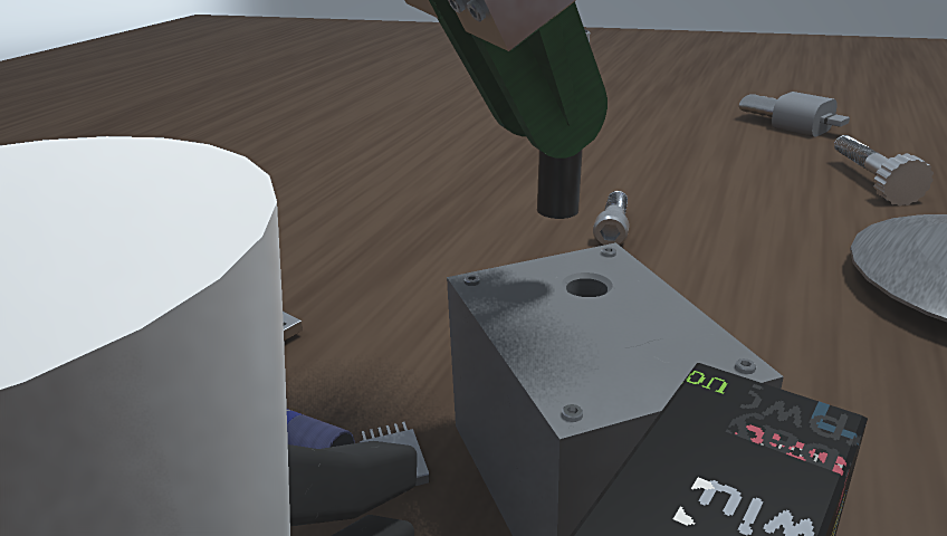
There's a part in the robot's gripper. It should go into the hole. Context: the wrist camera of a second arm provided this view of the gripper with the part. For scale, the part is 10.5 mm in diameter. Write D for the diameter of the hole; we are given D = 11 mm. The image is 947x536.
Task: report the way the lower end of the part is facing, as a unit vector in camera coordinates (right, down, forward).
[0.01, 0.91, 0.41]

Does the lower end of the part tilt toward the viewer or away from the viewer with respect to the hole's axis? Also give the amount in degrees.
toward, 3.6 degrees

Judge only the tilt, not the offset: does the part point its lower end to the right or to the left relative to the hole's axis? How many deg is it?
left, 1.5 degrees

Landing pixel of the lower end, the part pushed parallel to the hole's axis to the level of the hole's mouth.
(556, 287)

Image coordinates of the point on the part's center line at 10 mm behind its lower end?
(559, 174)

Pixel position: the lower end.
(557, 212)

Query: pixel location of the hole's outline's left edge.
(566, 283)

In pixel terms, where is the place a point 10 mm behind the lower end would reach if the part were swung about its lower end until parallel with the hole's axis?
(558, 174)

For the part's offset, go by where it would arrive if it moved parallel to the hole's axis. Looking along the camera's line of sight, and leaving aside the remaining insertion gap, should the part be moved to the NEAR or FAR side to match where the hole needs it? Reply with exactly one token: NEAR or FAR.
FAR

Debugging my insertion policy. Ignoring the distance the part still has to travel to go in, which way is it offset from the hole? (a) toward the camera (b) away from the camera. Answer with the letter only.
a

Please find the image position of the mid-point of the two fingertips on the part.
(561, 134)

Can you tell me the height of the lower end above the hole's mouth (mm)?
21.7 mm

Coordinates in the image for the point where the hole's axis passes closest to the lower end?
(590, 209)

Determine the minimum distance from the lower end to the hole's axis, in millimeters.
8.3 mm
